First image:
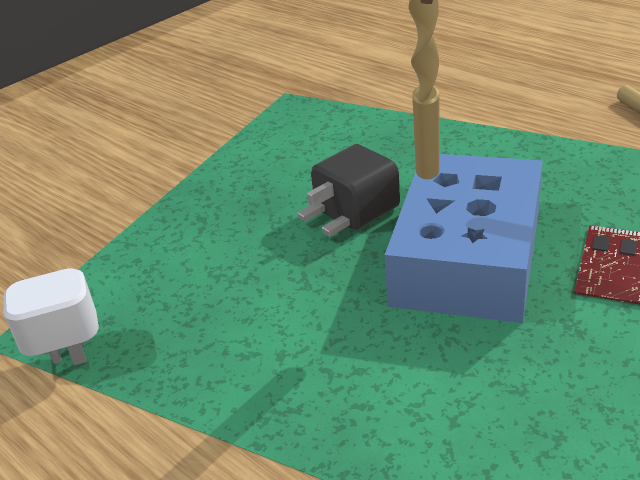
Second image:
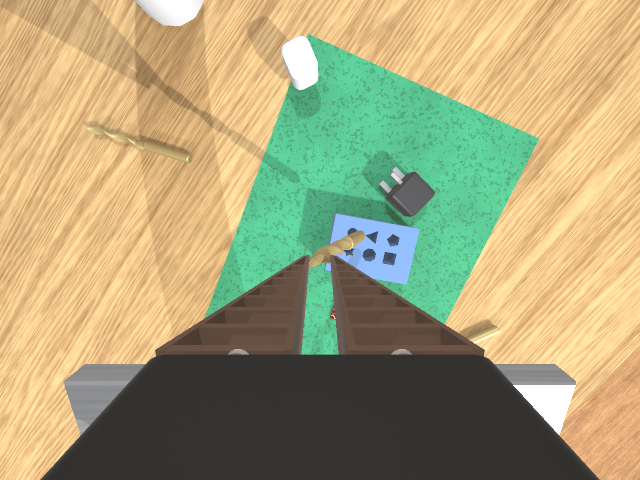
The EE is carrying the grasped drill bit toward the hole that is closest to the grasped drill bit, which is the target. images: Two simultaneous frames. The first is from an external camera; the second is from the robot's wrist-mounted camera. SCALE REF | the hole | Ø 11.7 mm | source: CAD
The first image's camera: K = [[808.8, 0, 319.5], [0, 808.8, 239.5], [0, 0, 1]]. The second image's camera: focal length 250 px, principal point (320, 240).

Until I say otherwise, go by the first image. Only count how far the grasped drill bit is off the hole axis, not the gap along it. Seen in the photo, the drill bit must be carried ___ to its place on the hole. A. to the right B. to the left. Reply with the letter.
A
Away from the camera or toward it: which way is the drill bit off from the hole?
away
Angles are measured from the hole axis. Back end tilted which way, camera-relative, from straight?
Toward the camera.
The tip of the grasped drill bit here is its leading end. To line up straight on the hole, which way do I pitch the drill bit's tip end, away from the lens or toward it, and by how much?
Toward the lens, 21°
